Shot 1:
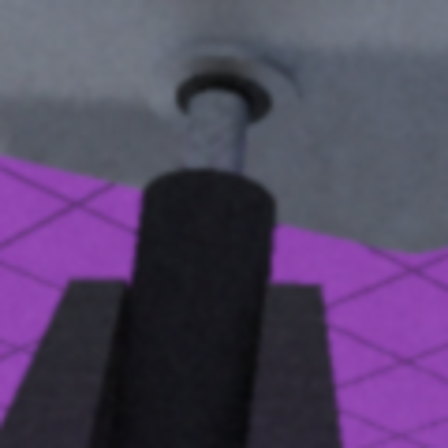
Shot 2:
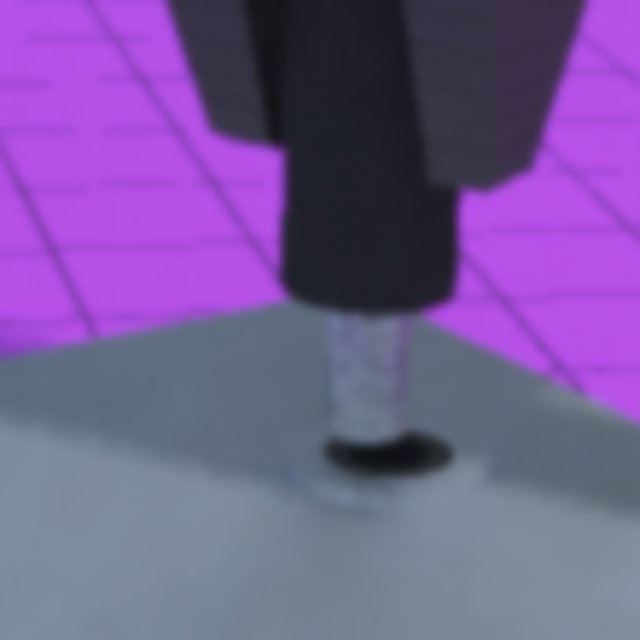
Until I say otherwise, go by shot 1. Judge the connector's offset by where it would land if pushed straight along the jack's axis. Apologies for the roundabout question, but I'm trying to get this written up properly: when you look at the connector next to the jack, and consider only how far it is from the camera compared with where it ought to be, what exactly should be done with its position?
Move it farther from the camera
